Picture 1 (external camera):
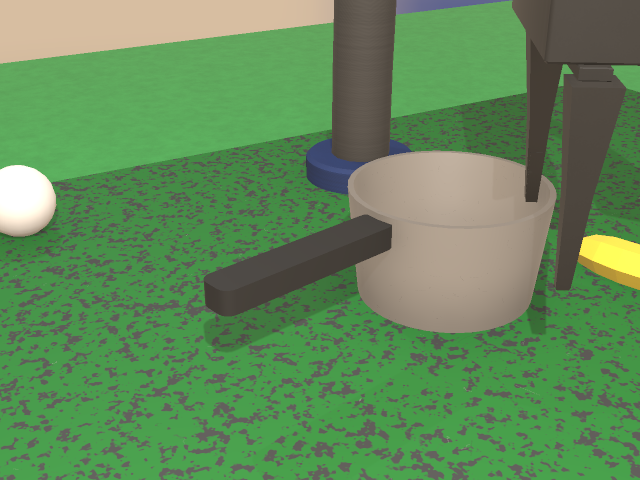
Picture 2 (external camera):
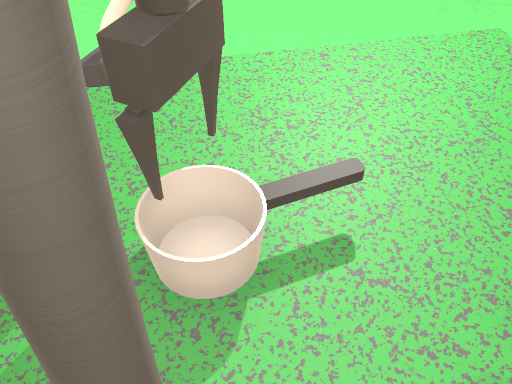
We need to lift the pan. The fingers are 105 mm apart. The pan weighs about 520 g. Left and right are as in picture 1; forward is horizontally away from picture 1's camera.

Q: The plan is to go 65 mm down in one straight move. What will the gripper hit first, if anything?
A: The pan
